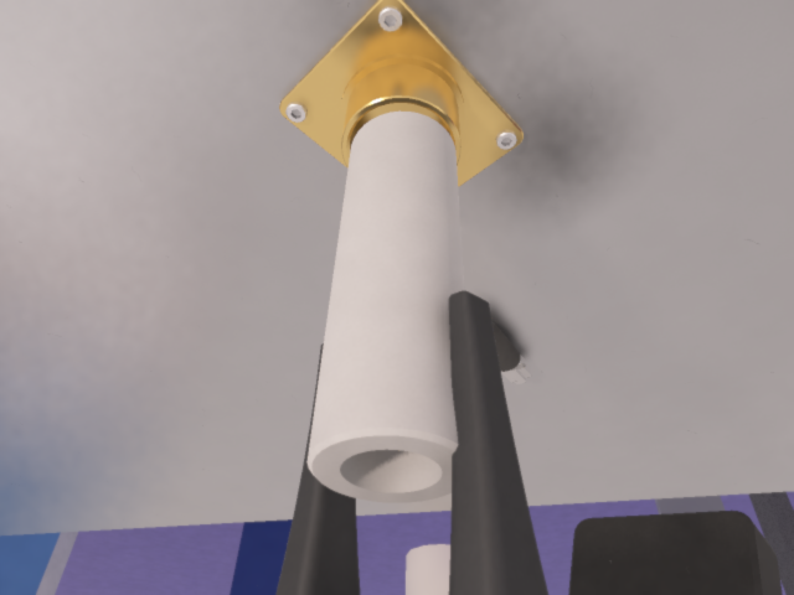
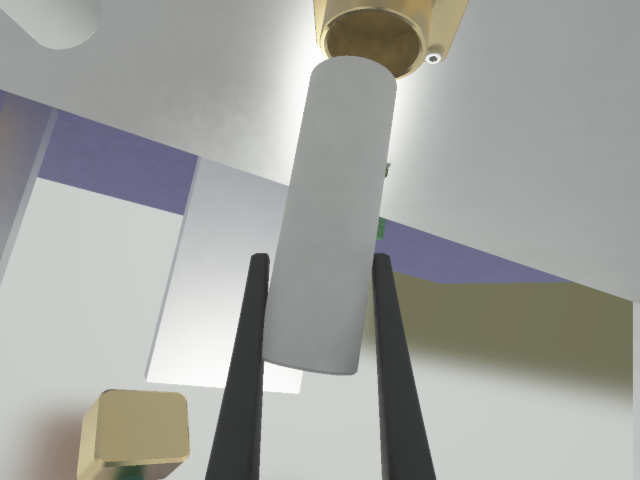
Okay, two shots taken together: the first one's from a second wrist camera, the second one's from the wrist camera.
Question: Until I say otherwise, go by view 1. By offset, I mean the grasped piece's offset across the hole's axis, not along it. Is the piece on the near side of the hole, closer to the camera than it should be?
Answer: Yes
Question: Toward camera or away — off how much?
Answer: 5.9 mm toward the camera.
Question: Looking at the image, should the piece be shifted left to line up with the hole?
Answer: Yes
